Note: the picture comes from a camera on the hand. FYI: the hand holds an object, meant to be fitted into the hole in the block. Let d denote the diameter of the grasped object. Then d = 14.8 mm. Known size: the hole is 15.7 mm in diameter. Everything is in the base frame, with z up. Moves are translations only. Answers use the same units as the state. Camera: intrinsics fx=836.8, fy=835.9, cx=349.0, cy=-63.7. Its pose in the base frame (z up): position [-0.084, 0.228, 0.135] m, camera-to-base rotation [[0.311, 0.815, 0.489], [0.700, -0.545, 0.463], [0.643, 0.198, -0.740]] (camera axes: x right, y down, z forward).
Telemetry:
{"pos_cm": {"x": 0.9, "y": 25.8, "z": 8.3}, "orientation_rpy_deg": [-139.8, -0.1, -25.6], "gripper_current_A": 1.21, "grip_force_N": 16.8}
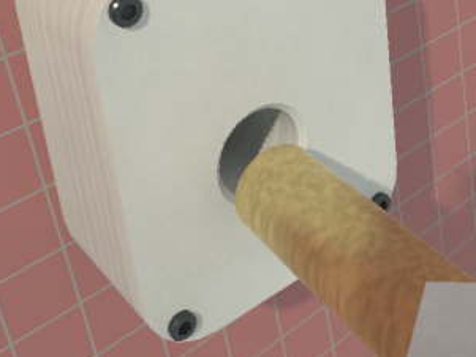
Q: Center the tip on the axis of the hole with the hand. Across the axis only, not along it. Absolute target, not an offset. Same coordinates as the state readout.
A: {"x": 0.7, "y": 26.0, "z": 8.3}
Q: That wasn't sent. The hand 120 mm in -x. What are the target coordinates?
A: {"x": -11.1, "y": 25.8, "z": 8.3}
